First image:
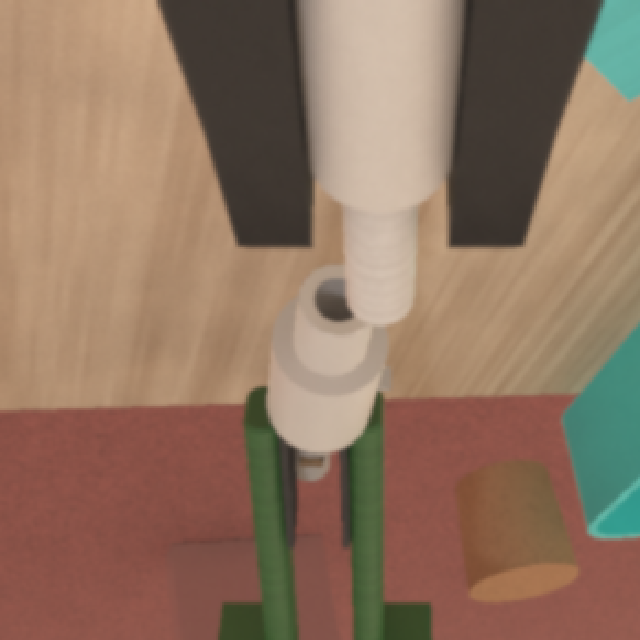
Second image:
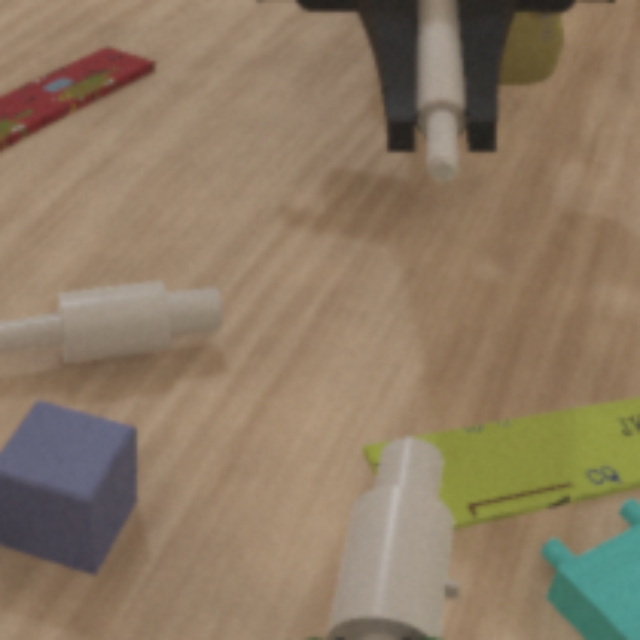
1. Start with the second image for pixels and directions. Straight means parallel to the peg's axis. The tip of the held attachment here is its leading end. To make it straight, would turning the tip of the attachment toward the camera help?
No
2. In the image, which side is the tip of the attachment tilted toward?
Right
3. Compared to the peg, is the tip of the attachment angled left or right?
Right.
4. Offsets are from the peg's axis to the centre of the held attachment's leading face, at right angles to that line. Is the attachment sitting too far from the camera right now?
Yes
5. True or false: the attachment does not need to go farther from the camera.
True
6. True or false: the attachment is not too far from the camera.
False
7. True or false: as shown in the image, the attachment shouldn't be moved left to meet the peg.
True
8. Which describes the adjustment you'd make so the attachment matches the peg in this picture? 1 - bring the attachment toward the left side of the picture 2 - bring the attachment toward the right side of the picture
2
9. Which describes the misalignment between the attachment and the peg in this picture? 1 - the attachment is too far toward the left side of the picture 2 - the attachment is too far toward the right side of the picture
1
